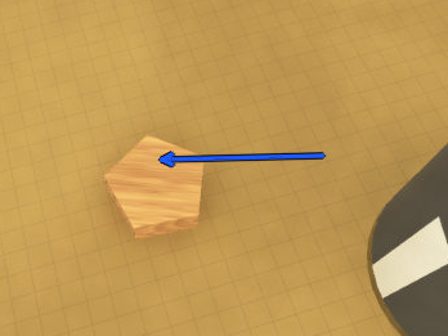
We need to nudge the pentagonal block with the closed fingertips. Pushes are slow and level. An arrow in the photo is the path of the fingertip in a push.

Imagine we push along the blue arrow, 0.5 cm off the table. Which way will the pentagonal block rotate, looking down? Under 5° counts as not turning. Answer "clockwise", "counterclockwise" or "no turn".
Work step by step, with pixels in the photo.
The push goes from [322, 155] to [161, 159].
In the photo, it goes mostly left.
The center of mass is at [158, 188].
The push's line passes above the center of mass.
Pushing left, above the center of mass, turns it counterclockwise.
Answer: counterclockwise
